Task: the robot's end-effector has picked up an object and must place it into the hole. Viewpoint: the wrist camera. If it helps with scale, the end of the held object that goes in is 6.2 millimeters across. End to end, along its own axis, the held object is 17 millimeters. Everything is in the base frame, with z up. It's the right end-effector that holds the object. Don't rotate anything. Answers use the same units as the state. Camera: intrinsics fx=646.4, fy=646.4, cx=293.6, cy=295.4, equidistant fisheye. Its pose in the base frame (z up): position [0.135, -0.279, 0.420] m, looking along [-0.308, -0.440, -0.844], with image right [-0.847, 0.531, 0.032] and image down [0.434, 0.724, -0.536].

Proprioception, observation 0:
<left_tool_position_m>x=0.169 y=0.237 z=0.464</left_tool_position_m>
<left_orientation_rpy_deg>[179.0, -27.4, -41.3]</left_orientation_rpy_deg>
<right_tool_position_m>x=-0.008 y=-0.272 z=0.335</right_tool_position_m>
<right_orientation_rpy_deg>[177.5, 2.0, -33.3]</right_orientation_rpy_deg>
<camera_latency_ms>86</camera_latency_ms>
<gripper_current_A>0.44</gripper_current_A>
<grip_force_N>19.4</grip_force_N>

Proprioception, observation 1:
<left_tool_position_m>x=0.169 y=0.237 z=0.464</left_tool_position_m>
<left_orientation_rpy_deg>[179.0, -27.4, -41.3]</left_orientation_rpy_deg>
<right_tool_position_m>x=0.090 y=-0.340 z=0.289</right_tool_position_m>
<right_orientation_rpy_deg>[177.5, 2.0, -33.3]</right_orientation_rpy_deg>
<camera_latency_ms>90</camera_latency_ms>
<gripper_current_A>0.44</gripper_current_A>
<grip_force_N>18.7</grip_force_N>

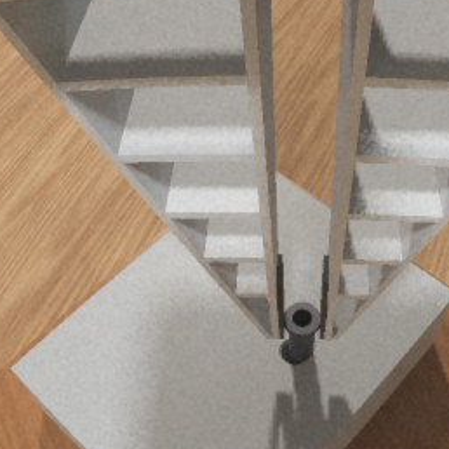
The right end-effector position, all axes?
x=0.090 y=-0.340 z=0.289
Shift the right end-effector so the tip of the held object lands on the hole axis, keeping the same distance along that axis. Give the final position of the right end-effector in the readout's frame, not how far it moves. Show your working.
Now at x=0.090 y=-0.340 z=0.289
Move by x=0.002 y=-0.001 z=0.000
x: 0.090 + 0.002 = 0.092
y: -0.340 - 0.001 = -0.341
z: 0.289 + 0.000 = 0.289
Final answer: x=0.092 y=-0.341 z=0.289
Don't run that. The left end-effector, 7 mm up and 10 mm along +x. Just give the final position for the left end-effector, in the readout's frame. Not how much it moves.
x=0.179 y=0.237 z=0.471
